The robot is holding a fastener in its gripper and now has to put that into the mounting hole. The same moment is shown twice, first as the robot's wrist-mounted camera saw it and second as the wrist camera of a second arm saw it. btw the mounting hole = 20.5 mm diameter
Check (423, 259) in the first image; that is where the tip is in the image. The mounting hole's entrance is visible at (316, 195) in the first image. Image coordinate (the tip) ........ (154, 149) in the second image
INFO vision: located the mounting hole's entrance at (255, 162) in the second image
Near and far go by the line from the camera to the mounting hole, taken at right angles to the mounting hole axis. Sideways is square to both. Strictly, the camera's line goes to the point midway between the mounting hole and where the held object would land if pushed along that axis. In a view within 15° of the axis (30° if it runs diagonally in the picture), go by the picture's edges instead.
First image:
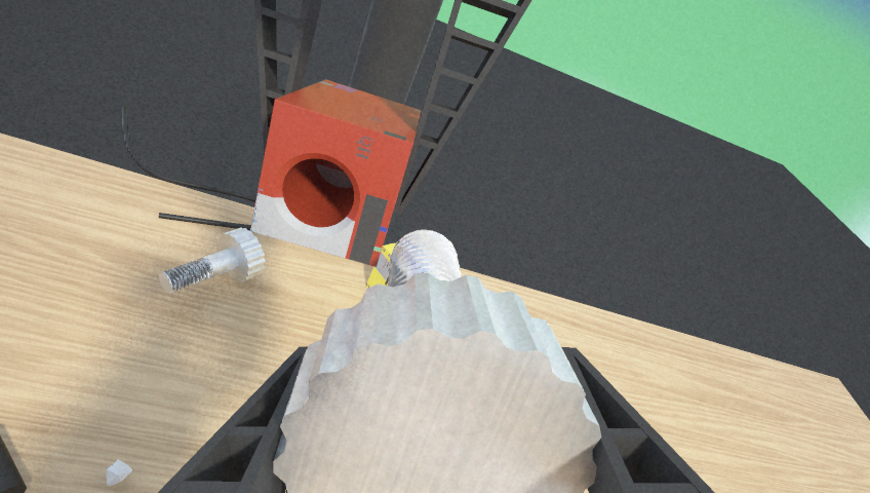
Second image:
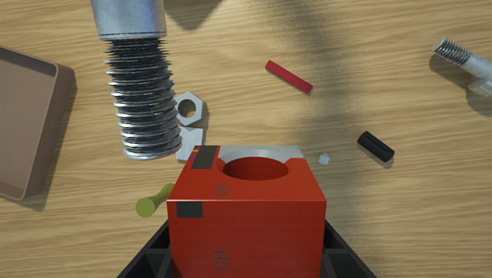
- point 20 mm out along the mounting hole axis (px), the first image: (298, 219)
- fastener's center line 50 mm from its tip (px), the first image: (431, 355)
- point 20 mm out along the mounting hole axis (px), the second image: (256, 99)
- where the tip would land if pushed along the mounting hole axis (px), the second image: (154, 152)
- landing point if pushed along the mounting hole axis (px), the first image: (423, 258)

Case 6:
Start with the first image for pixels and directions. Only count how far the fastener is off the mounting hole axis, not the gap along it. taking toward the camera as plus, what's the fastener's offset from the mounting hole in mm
-7 mm

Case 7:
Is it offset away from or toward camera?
Away

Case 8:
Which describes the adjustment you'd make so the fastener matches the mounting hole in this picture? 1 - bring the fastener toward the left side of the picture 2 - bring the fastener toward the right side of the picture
1

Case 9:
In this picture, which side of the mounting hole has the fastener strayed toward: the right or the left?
It has strayed toward the right.

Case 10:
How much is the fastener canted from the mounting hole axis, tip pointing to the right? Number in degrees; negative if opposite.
-3

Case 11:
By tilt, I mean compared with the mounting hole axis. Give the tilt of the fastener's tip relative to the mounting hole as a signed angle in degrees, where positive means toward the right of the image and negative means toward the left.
-3°

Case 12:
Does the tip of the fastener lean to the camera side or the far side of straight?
It leans to the far side, by 3°.
